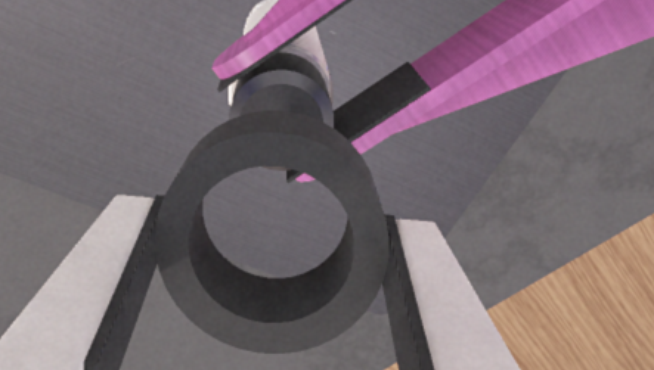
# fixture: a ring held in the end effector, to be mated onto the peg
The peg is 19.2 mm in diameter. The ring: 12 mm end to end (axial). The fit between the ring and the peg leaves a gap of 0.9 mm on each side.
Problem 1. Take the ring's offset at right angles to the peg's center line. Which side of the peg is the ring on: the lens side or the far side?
the far side
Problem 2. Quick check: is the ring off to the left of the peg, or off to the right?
It's off to the left.
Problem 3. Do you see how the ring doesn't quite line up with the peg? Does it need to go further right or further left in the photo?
It needs to go further right.
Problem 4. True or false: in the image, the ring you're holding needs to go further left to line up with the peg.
False
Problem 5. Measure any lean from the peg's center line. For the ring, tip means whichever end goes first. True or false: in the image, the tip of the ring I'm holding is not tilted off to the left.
True
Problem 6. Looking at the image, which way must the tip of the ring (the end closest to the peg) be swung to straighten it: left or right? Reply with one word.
left
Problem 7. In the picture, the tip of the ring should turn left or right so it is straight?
left
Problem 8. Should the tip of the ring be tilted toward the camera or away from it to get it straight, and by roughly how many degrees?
Toward the camera, 4°
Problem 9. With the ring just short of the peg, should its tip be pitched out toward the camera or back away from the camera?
Out toward the camera
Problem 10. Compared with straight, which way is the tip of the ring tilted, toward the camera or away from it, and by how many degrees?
Away from the camera, 4°
